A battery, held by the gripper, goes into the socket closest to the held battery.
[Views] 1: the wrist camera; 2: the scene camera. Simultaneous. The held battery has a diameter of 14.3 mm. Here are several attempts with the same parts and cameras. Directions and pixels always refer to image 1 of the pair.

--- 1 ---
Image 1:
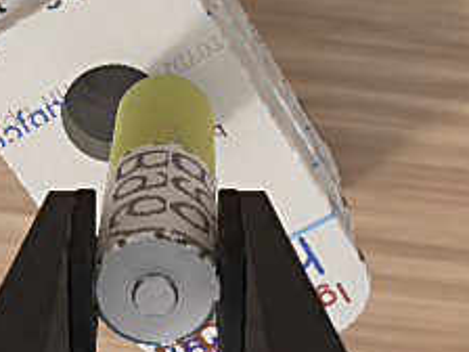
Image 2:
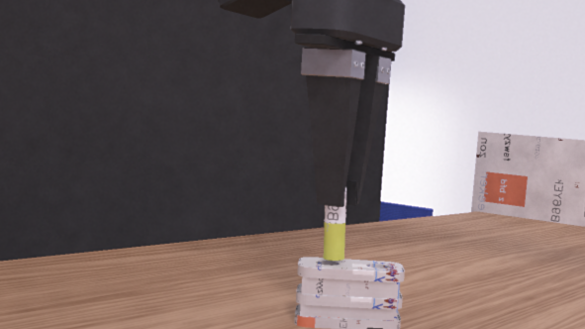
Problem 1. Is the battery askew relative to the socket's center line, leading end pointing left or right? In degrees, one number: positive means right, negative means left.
+2

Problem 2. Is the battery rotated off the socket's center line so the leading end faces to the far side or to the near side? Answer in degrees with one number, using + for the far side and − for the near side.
+1

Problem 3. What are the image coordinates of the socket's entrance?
[114, 114]

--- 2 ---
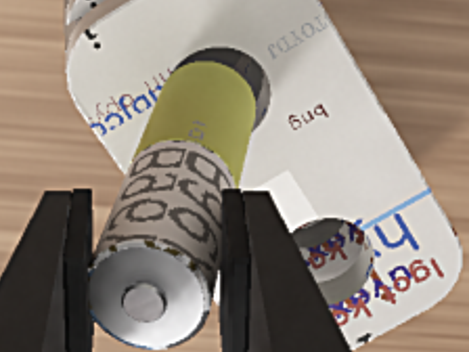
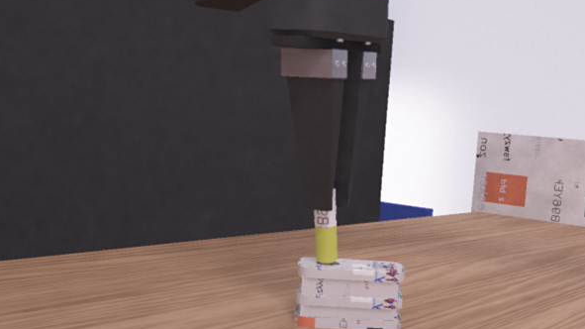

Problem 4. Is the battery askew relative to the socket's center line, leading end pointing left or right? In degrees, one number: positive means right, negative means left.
+14

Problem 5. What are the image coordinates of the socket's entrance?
[217, 97]
